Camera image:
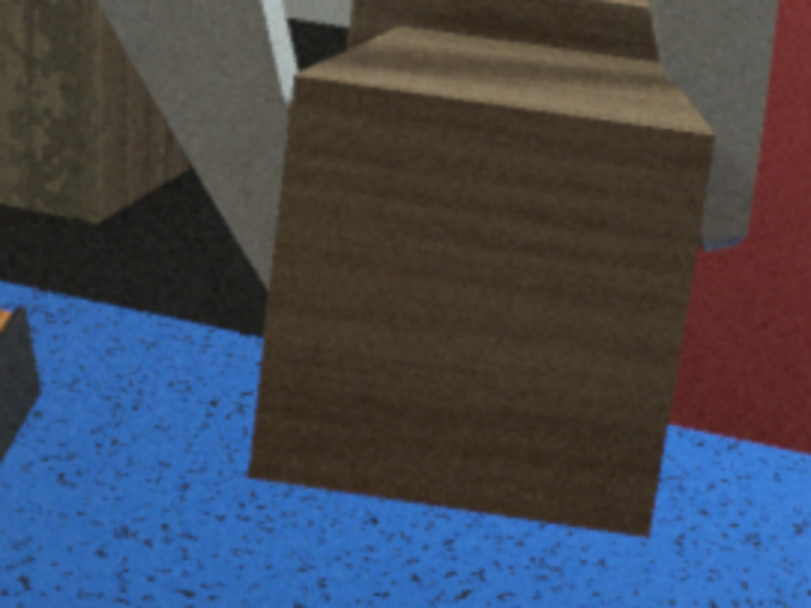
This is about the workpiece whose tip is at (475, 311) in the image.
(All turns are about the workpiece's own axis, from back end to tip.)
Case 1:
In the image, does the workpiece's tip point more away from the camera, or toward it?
Toward

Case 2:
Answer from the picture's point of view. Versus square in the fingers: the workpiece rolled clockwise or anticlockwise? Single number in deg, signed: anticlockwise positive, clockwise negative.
-20

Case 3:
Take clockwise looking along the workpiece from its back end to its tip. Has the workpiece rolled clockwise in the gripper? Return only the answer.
No

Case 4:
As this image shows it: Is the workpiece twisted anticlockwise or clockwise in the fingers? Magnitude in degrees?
Clockwise, 20 degrees
